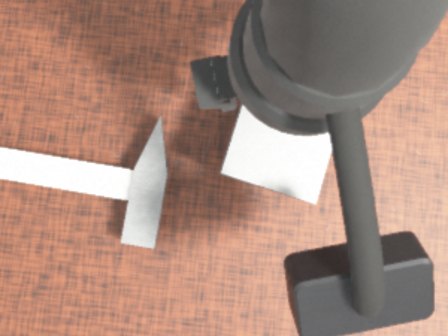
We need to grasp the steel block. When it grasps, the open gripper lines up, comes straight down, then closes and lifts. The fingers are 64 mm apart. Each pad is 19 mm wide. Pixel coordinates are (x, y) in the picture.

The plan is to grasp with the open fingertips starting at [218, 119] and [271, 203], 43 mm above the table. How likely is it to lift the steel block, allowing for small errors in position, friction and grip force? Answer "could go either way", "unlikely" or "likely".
unlikely
